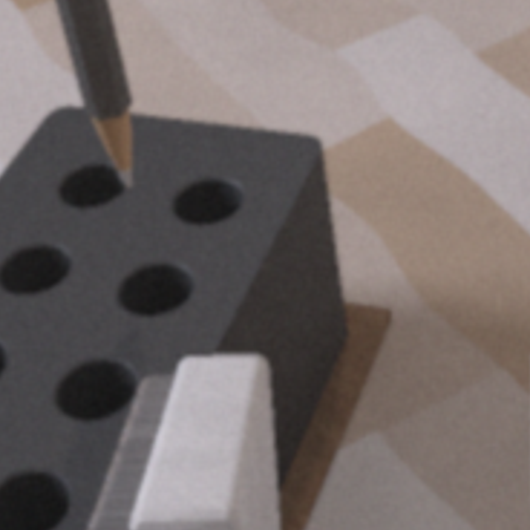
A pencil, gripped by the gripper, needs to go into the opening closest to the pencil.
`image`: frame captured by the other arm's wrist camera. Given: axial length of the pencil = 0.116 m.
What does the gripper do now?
It's lined up and straight, so slide it straight in.

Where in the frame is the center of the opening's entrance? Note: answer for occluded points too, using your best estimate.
(155, 287)

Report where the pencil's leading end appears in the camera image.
(129, 186)

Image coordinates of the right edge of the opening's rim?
(192, 278)

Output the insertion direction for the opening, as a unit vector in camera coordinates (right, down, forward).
[0.11, 0.76, 0.64]

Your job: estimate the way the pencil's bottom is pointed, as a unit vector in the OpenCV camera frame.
[0.11, 0.76, 0.64]

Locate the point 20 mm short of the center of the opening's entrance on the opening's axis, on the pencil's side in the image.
(132, 195)

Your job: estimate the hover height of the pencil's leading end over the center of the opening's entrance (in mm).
21

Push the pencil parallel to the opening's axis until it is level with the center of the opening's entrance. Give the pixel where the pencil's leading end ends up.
(153, 282)

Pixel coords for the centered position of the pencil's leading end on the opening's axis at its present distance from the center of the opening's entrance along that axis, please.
(131, 191)
